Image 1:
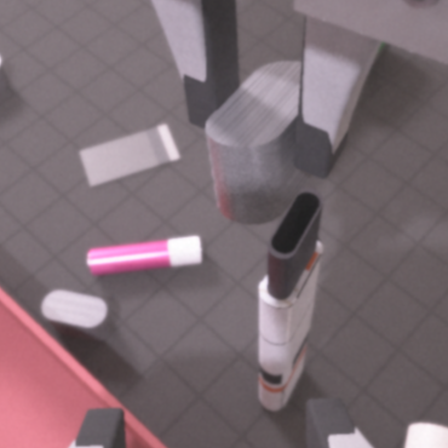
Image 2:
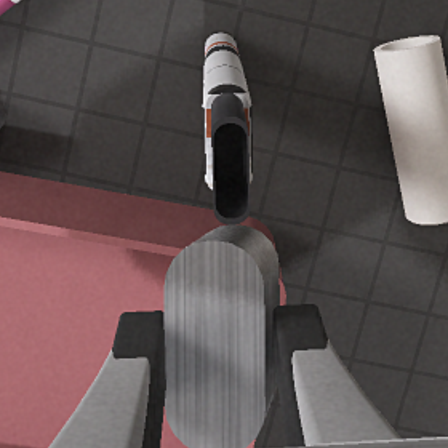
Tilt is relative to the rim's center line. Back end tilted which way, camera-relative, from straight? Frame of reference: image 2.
Toward the camera.
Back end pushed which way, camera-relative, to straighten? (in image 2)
Away from the camera.
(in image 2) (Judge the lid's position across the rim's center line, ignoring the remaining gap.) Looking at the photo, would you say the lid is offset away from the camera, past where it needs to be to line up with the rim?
Yes
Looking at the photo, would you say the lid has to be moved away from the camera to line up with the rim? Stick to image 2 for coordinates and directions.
No
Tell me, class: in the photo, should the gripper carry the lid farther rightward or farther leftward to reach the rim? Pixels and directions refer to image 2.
It should carry it farther rightward.
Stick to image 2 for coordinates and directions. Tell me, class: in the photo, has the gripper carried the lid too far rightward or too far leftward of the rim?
It has carried it too far leftward.
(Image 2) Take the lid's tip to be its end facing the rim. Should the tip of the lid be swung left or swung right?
It should be swung left.
